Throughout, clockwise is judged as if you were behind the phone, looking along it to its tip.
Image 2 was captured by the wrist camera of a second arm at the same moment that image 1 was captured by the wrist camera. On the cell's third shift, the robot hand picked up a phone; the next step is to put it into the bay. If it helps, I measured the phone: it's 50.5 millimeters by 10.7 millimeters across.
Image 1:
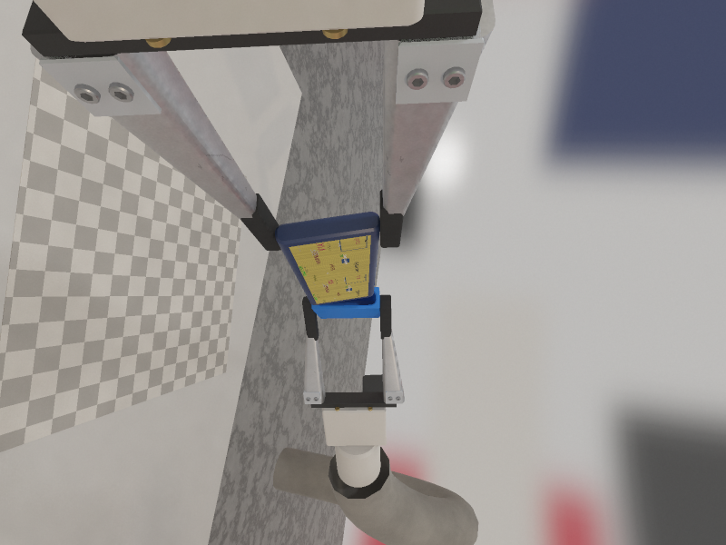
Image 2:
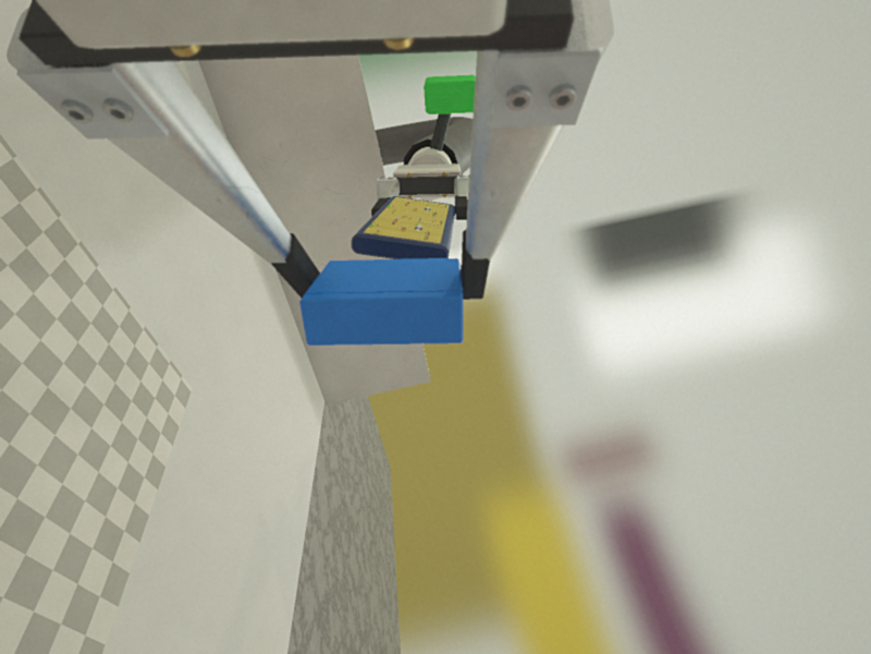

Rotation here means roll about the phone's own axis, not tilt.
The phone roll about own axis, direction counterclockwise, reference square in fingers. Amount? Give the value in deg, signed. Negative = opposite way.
9

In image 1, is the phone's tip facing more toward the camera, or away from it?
away

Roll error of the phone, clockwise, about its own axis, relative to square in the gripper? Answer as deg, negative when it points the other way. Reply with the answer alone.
-9
